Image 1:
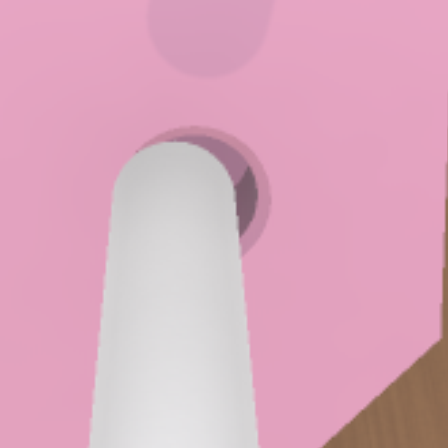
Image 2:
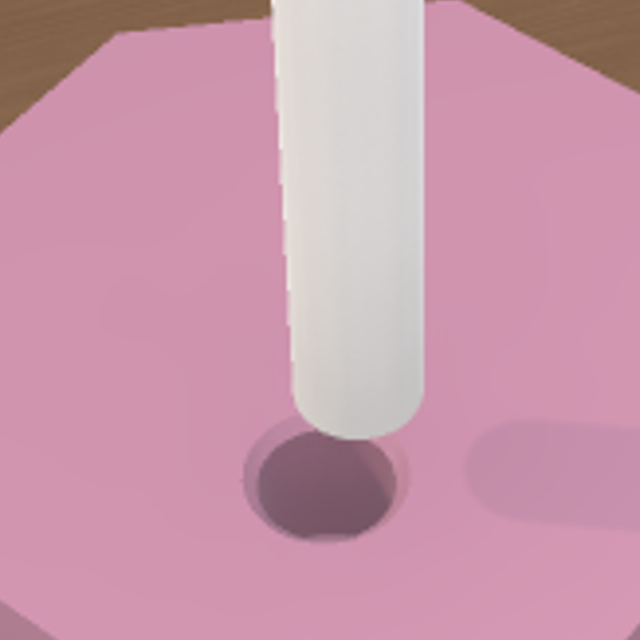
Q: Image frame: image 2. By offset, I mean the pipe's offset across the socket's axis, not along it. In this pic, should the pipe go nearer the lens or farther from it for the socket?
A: Nearer

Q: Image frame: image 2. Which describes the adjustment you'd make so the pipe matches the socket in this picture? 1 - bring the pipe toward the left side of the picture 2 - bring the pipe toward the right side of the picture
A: 1

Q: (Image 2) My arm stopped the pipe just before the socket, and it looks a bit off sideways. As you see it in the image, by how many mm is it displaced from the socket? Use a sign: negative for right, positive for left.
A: -3.4 mm

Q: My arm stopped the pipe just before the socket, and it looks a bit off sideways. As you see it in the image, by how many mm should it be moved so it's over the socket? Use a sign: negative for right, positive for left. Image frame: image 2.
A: +3.4 mm
